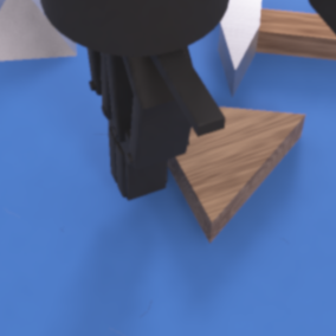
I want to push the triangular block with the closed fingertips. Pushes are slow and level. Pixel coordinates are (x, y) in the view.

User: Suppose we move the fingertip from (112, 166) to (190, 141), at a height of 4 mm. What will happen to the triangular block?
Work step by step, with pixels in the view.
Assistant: In the view, it goes mostly right.
The center of mass is at (219, 154). Projected to the push's height, it's at (219, 159).
The push's line passes above the center of mass.
Pushing right, above the center of mass, turns it clockwise.
Answer: It slides, and turns clockwise by about 20° (seen from above).
